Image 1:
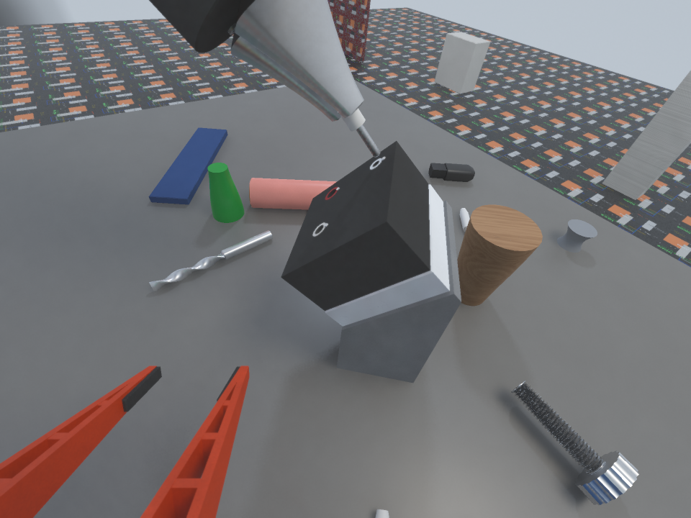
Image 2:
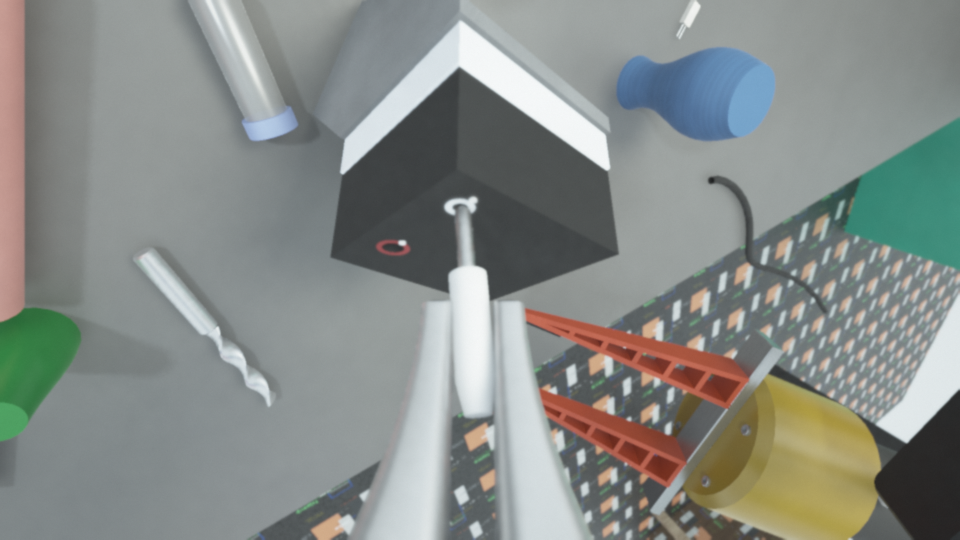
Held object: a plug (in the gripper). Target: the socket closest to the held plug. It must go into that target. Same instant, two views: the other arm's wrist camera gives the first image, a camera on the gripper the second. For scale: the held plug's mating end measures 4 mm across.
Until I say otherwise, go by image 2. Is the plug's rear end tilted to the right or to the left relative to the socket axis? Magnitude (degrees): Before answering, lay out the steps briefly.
Tip at (462, 209)
30 mm back along its center line: (471, 324)
If it were straight, that would be at (460, 327)
The difference has a component of 10.9 px to the right
At about 4.59 px/mm, that's 10.9 / 4.59 = 2.4 mm
Its rear end leans asin(2.4 / 30) = 5° that way, so its tip points to the left
Final answer: 5° right
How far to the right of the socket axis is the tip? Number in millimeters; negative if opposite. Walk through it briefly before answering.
Tip at (462, 209), socket at (460, 207)
Gap along the axis ≈ 2.7 mm
Pushed straight in, it lands at (462, 200)
Its miss has a component of 2.4 px to the right
Scale that way ≈ 3.98 px/mm
Offset = 2.4 / 3.98 = 0.6 mm
Final answer: +0.6
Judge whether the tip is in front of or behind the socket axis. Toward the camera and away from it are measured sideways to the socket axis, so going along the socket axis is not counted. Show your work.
Image 2: tip at (462, 209), socket at (460, 207)
Image 1: tip at (377, 155), socket at (375, 163)
Let g be the gap along the axis, d the offset away from image 2's camera, and s the offset to the right in image 2
s ≈ 0.6 mm
In image 2 it looks 0.5 mm out along the axis: 0.85 g + 0.52 d = 0.5
In image 1 it looks 3.3 mm across the axis (right is positive): -0.96 d + 0.29 s = 3.3
Solving: g = 2.6 mm, d = -3.3 mm
Final answer: In front
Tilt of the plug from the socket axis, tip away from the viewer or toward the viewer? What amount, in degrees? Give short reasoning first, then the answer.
If it were straight, the plug would be seen about 59° from end-on
It's seen about 56° from end-on
Its rear end leans 59 - 56 = 3° toward the viewer, so its tip points away from the viewer
Final answer: 3° away
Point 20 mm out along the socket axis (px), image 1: (350, 133)
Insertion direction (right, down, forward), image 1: [0.65, 0.60, 0.47]
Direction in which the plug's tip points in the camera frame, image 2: [-0.08, -0.89, 0.45]
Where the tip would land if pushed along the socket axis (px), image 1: (380, 159)
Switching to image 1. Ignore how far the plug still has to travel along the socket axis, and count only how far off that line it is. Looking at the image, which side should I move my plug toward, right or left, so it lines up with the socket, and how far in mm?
Left, 3.3 mm
